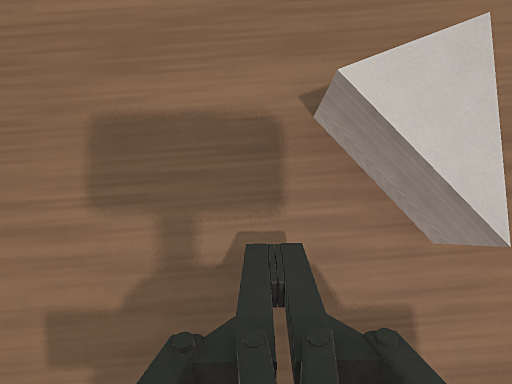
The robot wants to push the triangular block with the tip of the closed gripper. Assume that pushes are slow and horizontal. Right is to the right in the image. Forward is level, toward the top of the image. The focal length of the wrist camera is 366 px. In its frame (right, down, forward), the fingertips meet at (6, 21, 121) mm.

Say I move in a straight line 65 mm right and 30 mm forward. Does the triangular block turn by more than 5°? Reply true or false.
true
